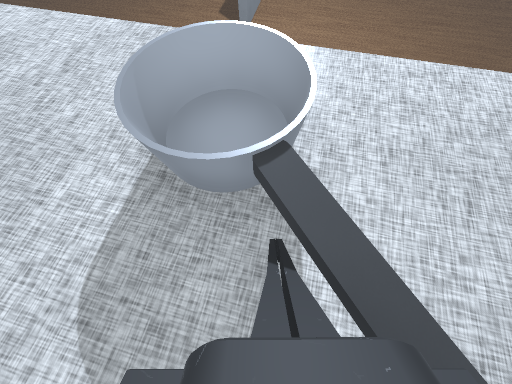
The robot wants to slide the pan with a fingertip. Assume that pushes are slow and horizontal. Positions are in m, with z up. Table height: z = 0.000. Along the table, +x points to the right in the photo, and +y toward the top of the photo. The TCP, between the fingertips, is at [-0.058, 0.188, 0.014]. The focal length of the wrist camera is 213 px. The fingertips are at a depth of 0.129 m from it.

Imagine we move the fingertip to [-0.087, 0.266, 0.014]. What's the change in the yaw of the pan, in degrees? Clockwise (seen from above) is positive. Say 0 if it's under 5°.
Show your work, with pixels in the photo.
The push goes from [275, 241] to [233, 138].
In the photo, it goes mostly up.
The center of mass is at [230, 124]. Projected to the push's height, it's at [231, 131].
The push's line passes through the center of mass.
Pushing up, through the center of mass, slides it with almost no turn.
Answer: 0

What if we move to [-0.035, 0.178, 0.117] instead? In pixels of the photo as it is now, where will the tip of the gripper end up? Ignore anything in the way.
[489, 157]
